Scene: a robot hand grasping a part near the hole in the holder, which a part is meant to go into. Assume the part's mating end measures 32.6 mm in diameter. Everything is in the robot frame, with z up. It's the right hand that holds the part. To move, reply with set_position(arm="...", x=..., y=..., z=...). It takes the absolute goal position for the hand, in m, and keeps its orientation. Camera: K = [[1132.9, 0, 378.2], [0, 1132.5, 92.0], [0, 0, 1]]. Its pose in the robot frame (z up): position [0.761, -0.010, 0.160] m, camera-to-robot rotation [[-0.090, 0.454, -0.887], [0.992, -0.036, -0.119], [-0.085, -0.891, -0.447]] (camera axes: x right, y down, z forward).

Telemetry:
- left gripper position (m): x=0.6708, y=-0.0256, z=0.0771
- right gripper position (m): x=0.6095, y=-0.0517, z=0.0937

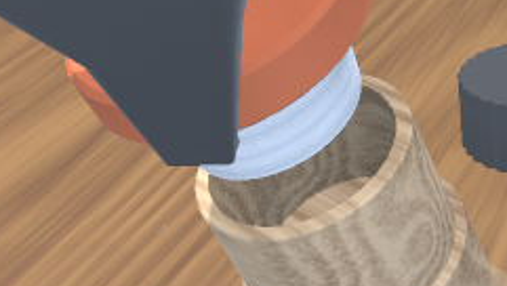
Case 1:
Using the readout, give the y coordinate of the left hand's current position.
-0.0256
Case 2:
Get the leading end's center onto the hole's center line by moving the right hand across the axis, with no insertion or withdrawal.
set_position(arm="right", x=0.6083, y=-0.0515, z=0.0941)
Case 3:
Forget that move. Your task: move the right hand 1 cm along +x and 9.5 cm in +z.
set_position(arm="right", x=0.6195, y=-0.0517, z=0.1887)
